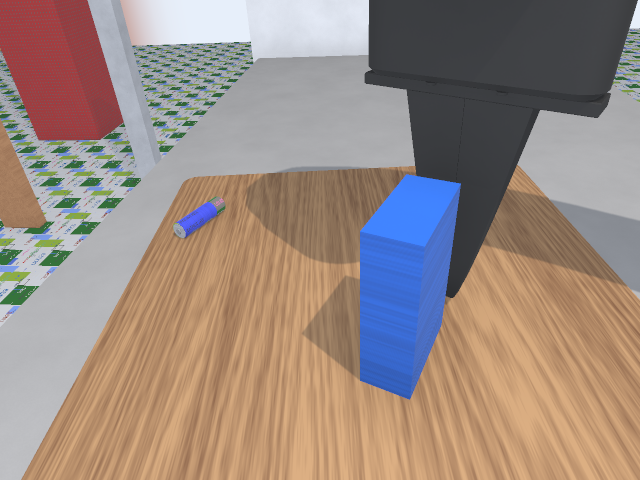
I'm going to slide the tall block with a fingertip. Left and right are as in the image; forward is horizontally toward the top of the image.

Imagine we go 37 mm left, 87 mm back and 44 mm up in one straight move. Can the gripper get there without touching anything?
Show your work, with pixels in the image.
Path of the gripper's tip: (445, 292) to (415, 351)
Height above the table: 7 mm to 51 mm
After 18 mm, a finger hits the tall block at (460, 184).
Answer: No
